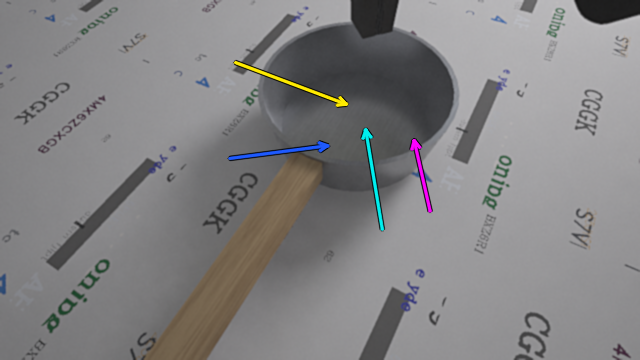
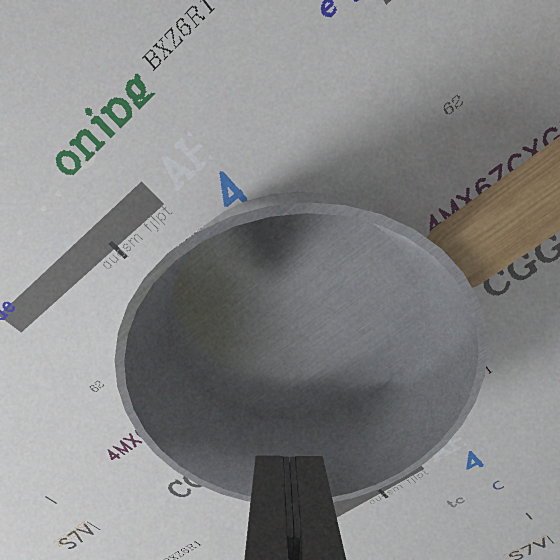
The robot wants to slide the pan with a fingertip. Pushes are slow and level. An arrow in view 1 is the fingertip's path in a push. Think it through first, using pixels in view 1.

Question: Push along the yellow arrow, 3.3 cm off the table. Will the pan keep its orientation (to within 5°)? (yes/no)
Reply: Center of mass: (348, 121)
Path: (235, 62) to (346, 104)
Looking along the push, its line passes 0.1 cm left of the center of mass.
That leaves almost no lever to turn it.
Answer: yes
